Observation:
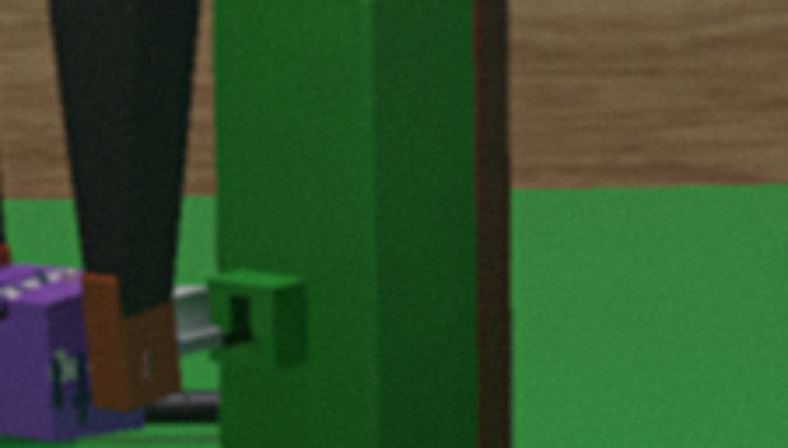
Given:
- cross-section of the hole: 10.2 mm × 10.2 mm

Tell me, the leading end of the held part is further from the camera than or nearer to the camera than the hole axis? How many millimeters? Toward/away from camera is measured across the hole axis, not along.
further, 2 mm

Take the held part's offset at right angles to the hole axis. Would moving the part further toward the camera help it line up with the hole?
Yes

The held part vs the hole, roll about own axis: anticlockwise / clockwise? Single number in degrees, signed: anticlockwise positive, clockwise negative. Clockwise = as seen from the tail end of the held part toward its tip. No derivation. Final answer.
2

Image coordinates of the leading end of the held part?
(200, 314)

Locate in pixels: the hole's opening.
(240, 324)

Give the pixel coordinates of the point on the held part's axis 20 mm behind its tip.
(122, 334)

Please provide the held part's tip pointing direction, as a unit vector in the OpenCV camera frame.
[0.70, -0.07, 0.71]

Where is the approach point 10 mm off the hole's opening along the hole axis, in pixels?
(203, 334)

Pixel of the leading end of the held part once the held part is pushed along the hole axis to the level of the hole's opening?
(227, 307)
